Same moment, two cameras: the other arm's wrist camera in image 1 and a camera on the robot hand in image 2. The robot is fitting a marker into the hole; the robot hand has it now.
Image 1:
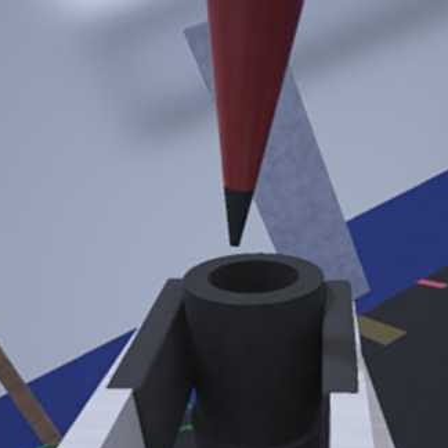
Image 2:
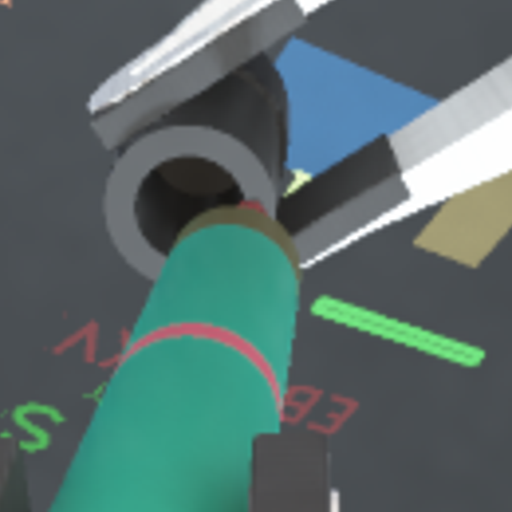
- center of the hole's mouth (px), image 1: [253, 275]
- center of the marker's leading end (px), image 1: [234, 245]
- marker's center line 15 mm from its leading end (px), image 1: [242, 144]
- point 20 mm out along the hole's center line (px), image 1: [248, 159]
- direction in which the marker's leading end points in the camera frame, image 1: [-0.15, 0.85, 0.50]
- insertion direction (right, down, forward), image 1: [0.00, 0.89, 0.46]
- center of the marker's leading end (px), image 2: [254, 203]
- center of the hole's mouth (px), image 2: [190, 210]
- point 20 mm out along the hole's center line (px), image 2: [180, 265]
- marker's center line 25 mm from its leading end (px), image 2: [241, 247]
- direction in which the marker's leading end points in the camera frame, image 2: [0.07, -0.43, 0.90]
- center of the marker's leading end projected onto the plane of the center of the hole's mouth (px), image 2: [256, 180]
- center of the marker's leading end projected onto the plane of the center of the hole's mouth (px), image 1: [238, 299]
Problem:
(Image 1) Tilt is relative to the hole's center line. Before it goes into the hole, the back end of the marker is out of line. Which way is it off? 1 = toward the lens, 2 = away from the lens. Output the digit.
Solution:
1
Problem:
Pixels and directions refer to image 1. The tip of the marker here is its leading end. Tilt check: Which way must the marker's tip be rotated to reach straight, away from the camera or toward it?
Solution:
The tip must be rotated 4° toward the camera.
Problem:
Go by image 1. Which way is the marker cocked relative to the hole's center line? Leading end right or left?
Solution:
left
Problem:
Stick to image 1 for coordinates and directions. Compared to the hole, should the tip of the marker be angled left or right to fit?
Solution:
Right.
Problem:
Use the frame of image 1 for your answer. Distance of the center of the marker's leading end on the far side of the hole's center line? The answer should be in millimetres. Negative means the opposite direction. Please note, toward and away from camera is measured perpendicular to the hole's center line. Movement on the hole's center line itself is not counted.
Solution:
-10
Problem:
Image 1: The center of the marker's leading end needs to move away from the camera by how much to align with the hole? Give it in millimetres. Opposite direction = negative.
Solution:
+10
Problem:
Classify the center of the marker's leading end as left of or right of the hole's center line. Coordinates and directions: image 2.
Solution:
right
